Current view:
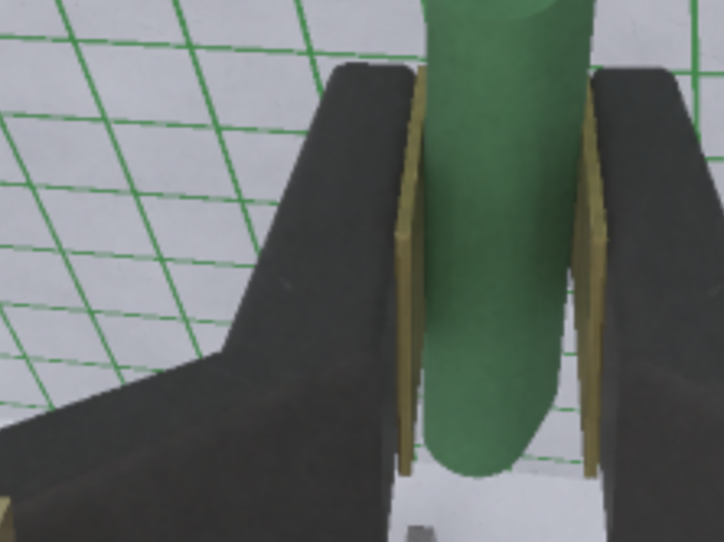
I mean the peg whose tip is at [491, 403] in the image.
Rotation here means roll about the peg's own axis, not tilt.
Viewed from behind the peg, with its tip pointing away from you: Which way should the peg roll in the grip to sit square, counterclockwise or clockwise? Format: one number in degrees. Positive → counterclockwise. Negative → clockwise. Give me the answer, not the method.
29
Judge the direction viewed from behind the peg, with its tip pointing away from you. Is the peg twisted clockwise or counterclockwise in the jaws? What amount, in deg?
Clockwise, 29°
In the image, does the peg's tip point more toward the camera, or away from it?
Away
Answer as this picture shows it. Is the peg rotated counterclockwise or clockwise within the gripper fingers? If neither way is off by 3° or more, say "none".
Clockwise
